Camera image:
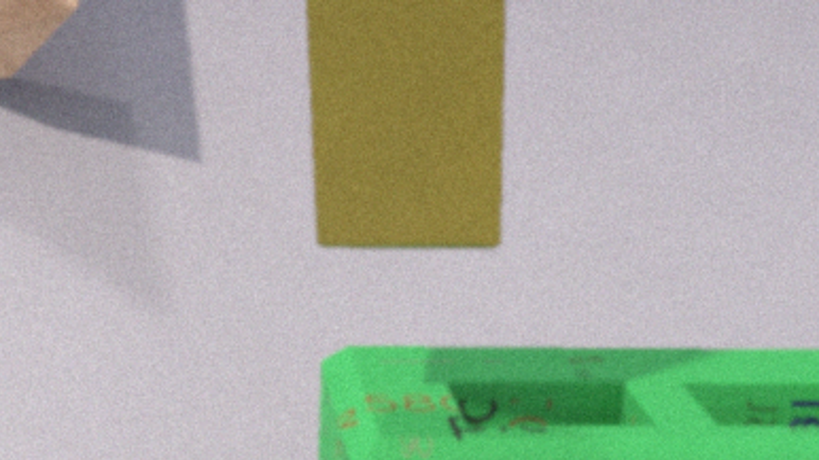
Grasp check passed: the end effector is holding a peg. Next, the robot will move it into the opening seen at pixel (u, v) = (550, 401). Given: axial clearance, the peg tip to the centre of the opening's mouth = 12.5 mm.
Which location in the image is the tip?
(410, 232)

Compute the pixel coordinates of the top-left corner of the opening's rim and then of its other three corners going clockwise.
(445, 379), (624, 380), (660, 425), (468, 425)

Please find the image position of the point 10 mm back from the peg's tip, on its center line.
(409, 85)

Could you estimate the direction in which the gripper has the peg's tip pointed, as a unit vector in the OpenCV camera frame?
[0.00, 0.86, 0.50]

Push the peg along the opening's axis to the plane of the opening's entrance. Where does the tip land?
(401, 402)

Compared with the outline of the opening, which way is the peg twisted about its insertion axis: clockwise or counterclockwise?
It's twisted clockwise.

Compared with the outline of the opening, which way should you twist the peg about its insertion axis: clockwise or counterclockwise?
Twist it counterclockwise.

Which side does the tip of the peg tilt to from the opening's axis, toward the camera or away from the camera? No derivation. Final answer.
Away

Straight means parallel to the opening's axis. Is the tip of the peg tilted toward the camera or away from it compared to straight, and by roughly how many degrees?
Away from the camera, 5°

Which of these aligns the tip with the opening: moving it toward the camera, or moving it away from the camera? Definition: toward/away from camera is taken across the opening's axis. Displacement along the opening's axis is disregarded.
Away

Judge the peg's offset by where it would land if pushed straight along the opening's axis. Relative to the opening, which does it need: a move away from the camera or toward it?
away

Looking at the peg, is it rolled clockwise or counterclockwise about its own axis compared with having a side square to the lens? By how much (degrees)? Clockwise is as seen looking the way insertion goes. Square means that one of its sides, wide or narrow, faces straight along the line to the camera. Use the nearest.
Clockwise, 2°
